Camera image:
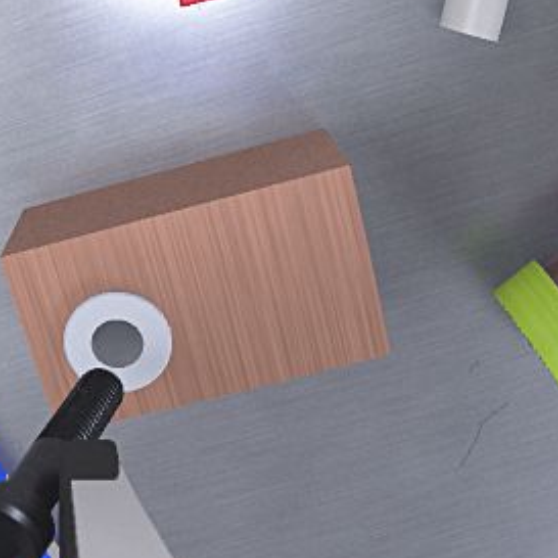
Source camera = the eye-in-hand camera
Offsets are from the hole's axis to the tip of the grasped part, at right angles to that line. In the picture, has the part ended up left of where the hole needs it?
Yes
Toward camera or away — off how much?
3.8 mm away from the camera.
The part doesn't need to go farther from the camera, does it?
No, it doesn't.
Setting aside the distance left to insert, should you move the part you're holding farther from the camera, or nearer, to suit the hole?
Nearer
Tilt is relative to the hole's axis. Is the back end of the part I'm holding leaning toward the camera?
No.
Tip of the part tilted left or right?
Right
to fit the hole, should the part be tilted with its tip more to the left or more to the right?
left
